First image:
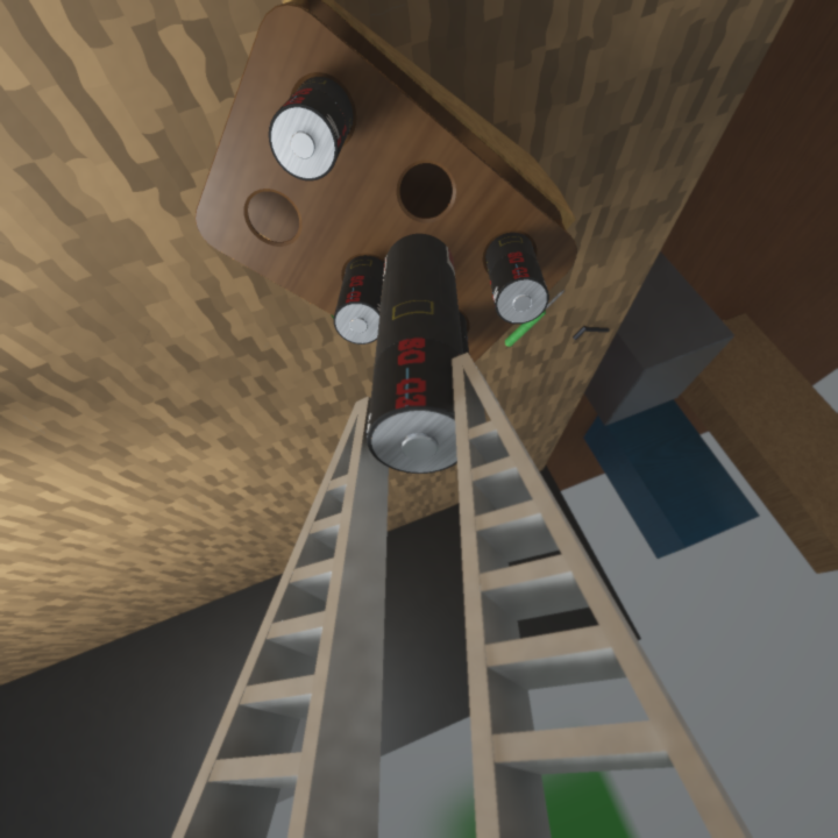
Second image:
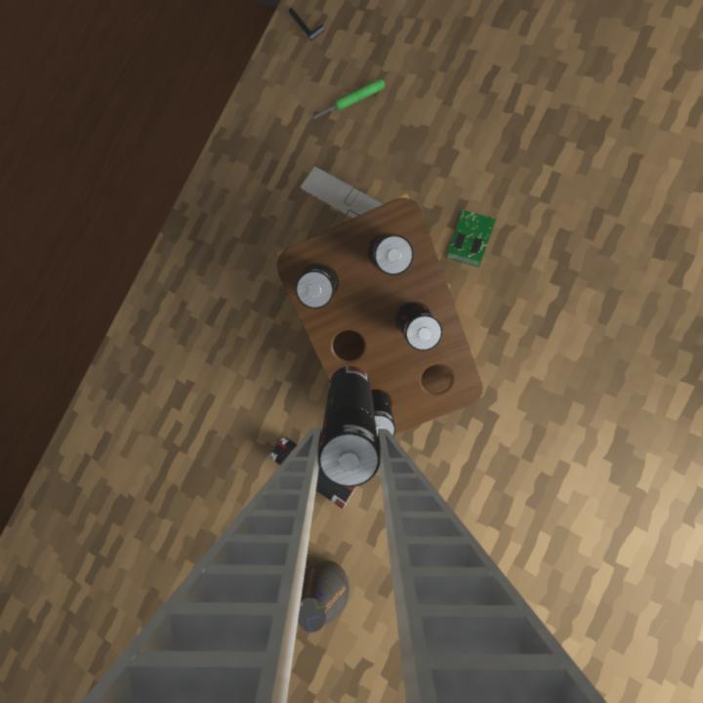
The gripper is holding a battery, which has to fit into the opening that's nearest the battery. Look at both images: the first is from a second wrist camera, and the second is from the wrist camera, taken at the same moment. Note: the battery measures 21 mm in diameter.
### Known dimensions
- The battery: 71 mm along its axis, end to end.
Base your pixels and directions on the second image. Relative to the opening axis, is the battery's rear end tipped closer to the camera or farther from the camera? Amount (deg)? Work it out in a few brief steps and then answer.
If it were straight, the battery would be seen about 22° from end-on
It's seen about 21° from end-on
Its rear end leans 22 - 21 = 1° closer to the camera, so its tip points farther from the camera
So: Closer, 1°
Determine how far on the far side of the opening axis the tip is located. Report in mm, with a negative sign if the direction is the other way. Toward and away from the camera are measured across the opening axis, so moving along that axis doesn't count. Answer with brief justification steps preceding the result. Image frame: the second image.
The second image: tip at [349, 385], opening at [348, 346]
The first image: tip at [419, 266], opening at [426, 192]
Let g be the gap along the axis, d the offset away from the second image's camera, and s the offset to the right in the second image
s ≈ 1.0 mm
In the second image it looks 20.1 mm out along the axis: 0.28 g + 0.96 d - 0.01 s = 20.1
In the first image it looks 20.1 mm out along the axis: 0.33 g - 0.82 d + 0.47 s = 20.1
Solving: g = 64.7 mm, d = 2.1 mm
So: 2.1
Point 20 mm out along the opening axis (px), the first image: [426, 212]
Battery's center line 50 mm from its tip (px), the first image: [419, 376]
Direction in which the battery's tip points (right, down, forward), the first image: [0.00, -0.73, 0.68]
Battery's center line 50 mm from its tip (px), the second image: [349, 431]
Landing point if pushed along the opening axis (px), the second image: [350, 349]
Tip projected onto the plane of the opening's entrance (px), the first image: [421, 189]
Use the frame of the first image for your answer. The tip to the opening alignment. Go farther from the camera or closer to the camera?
Farther
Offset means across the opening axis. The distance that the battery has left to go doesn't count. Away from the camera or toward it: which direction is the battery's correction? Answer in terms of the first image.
Away from the camera.
